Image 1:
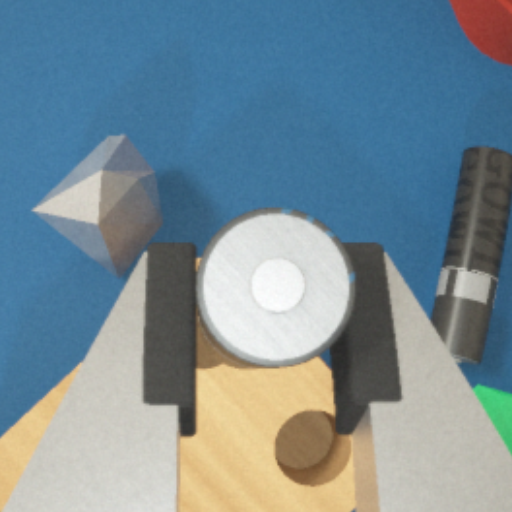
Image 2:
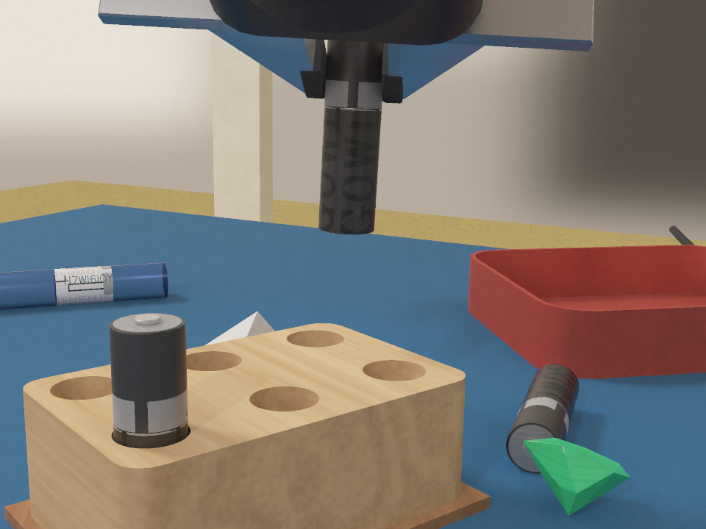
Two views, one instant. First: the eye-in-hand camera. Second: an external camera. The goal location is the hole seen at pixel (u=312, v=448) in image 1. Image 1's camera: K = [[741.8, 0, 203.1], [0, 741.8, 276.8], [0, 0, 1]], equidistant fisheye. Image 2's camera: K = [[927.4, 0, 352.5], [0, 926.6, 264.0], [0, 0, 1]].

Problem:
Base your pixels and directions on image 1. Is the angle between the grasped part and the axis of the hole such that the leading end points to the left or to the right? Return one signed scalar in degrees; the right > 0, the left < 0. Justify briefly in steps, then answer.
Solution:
Leading end at (244,323)
50 mm back along its center line: (265,299)
If it were straight, that would be at (250,297)
The difference has a component of 15.6 px to the right
At about 7.56 px/mm, that's 15.6 / 7.56 = 2.1 mm
Its tail end leans asin(2.1 / 50) = 2° that way, so its leading end points to the left
Final answer: -2

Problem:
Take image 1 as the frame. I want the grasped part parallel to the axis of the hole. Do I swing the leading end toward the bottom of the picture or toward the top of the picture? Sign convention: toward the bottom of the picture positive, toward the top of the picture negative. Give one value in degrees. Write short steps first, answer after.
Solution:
Leading end at (244,323)
50 mm back along its center line: (265,299)
If it were straight, that would be at (250,297)
The difference has a component of 1.3 px toward the bottom of the picture
At about 7.54 px/mm, that's 1.3 / 7.54 = 0.2 mm
Its tail end leans asin(0.2 / 50) = 0° that way
Final answer: 0

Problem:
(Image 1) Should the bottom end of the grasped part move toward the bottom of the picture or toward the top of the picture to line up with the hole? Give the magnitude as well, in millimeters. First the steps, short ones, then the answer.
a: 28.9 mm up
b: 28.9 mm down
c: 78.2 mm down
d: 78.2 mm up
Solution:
Leading end at (244,323), hole at (312,448)
Gap along the axis ≈ 37.7 mm
Pushed straight in, it lands at (242,333)
Its miss has a component of 115.5 px toward the top of the picture
Scale that way ≈ 4.0 px/mm
Offset = 115.5 / 4.0 = 28.9 mm
Final answer: b
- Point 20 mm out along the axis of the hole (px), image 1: (322,457)
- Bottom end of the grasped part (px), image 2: (346,229)
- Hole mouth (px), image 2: (394,370)
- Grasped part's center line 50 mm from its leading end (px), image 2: (354,74)
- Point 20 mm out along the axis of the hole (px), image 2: (396,306)
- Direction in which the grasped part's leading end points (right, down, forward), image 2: [-0.06, 0.97, 0.22]
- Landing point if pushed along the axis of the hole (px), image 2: (344,340)
